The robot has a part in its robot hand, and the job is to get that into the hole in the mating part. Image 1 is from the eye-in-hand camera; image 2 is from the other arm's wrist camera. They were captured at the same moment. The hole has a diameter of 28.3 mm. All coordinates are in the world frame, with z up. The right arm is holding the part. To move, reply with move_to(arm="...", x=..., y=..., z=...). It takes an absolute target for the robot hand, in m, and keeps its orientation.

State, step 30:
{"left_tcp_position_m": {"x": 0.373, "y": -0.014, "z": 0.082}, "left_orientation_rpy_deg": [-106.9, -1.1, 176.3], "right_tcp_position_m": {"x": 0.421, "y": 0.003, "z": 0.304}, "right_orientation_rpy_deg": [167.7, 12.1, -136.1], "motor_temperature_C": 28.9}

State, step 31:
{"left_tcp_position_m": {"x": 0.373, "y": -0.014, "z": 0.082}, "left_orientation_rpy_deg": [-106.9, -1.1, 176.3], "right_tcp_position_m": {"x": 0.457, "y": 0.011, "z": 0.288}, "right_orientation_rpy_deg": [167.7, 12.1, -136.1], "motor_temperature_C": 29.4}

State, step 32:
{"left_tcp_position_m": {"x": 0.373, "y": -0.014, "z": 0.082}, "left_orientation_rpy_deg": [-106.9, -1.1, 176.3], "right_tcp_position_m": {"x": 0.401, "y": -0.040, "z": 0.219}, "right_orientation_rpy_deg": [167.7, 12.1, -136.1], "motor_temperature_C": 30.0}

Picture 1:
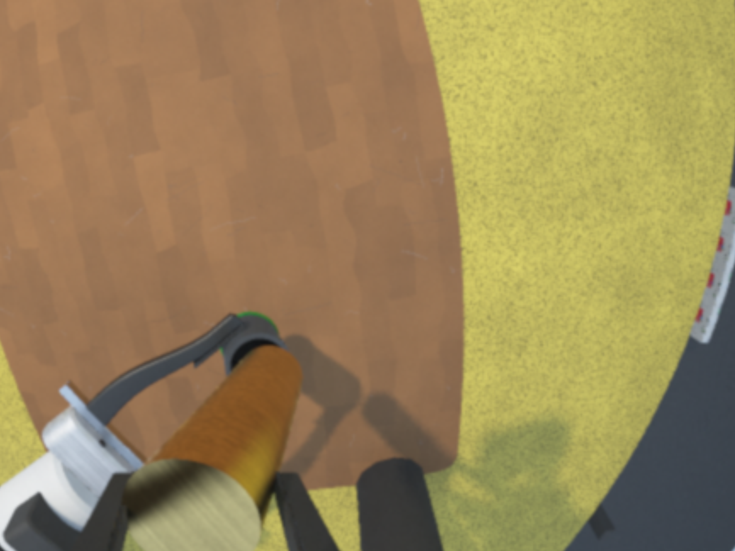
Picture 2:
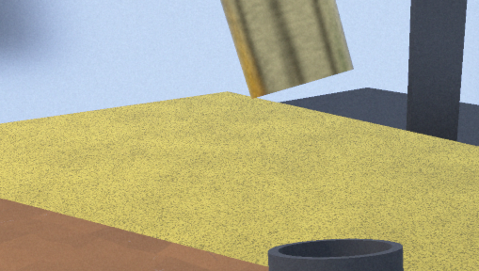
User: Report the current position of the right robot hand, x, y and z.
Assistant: {"x": 0.401, "y": -0.040, "z": 0.219}
